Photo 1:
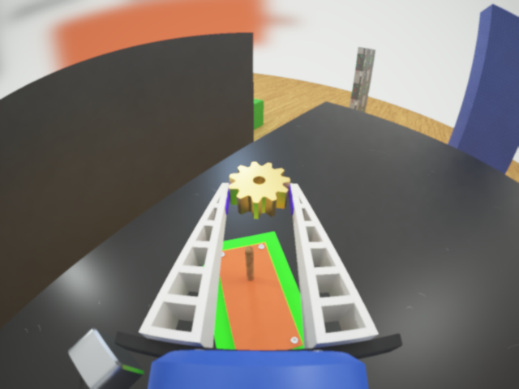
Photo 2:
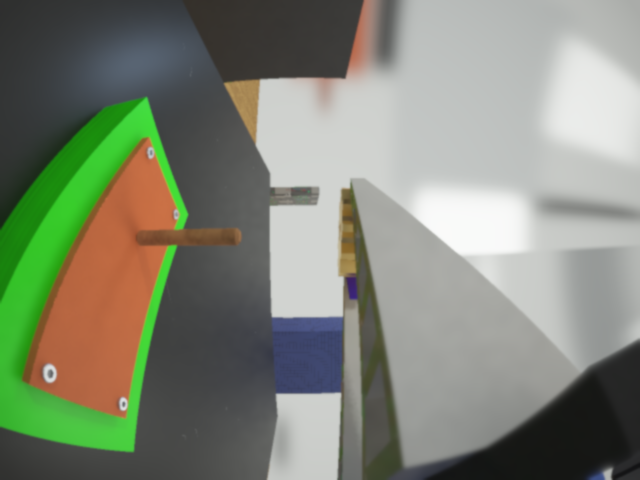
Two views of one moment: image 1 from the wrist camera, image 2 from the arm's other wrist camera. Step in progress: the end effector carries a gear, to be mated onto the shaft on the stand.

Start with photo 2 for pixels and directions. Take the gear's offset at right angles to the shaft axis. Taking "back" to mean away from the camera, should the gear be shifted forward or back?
forward
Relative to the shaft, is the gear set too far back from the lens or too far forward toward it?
Too far back from the lens, 15 mm.
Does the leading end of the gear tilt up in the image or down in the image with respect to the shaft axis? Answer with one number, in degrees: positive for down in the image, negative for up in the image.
-2
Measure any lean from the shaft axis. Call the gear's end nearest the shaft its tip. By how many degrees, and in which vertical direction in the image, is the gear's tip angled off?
2° up
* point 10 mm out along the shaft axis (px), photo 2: [265, 236]
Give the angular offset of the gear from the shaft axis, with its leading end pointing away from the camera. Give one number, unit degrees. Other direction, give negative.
4
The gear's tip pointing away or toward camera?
away
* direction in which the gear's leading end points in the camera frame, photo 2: [-1.00, -0.03, 0.02]
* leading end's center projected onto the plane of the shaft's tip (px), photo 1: [258, 235]
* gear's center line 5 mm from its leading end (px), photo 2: [351, 232]
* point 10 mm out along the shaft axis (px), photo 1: [248, 240]
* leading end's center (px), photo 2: [339, 232]
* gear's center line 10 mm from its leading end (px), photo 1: [259, 185]
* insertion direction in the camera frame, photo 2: [-1.00, 0.01, -0.04]
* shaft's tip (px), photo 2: [240, 236]
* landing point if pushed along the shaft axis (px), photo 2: [248, 233]
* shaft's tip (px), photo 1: [249, 248]
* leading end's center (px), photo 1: [259, 196]
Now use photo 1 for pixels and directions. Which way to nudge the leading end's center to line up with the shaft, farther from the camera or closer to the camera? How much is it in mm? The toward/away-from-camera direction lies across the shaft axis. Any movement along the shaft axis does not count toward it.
13 mm closer
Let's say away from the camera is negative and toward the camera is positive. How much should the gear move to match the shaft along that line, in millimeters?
+13 mm
